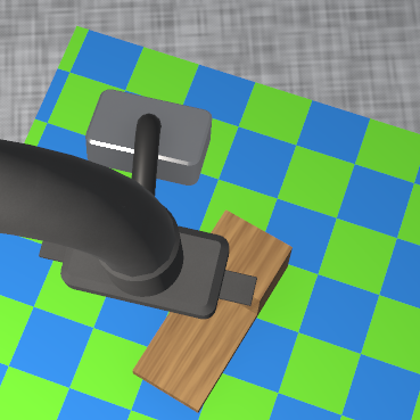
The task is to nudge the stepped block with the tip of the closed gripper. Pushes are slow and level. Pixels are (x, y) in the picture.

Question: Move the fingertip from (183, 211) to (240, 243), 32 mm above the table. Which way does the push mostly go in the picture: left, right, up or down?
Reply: right

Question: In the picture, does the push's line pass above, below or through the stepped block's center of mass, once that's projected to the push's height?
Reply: Above it

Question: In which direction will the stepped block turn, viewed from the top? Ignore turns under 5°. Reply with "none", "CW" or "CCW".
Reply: CW
